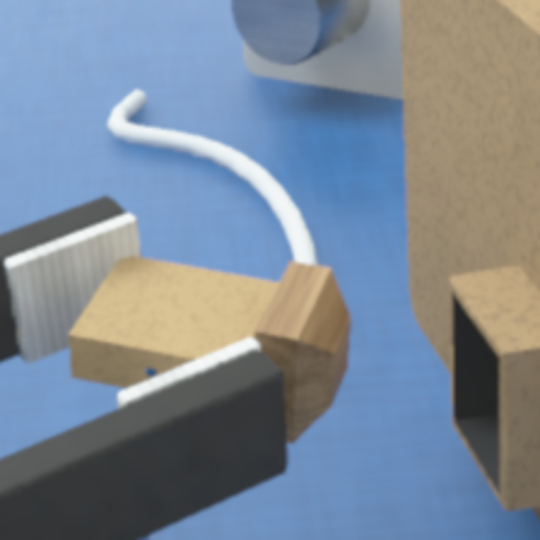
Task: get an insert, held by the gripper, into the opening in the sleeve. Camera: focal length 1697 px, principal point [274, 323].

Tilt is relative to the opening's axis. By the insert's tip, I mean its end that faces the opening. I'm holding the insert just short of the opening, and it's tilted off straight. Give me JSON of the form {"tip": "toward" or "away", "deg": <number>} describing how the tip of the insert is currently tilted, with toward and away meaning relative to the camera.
{"tip": "toward", "deg": 21}
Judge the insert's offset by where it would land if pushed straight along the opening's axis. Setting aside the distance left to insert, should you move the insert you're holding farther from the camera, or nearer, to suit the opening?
Nearer
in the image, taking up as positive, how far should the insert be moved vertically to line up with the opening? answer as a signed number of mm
-6.7 mm
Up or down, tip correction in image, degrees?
Up 20°
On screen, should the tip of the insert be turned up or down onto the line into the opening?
up
